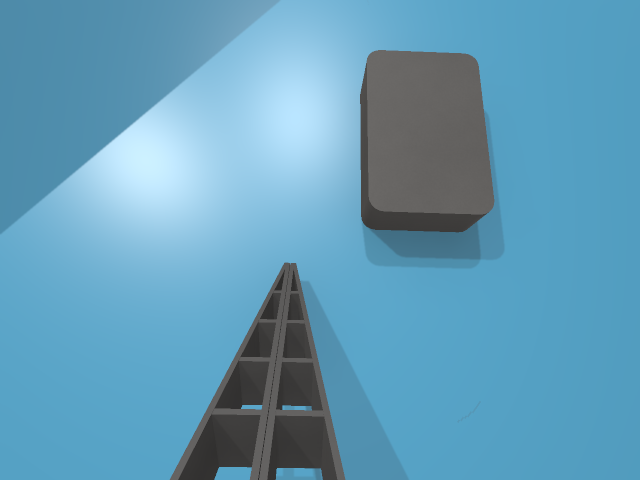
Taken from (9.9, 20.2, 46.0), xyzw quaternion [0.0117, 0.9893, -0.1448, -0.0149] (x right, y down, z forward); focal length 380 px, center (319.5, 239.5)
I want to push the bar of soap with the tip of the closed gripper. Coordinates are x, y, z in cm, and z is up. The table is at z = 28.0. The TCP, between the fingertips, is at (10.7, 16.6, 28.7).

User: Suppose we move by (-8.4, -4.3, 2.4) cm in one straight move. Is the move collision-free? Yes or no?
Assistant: No

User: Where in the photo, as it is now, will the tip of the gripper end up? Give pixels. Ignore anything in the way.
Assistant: (477, 162)
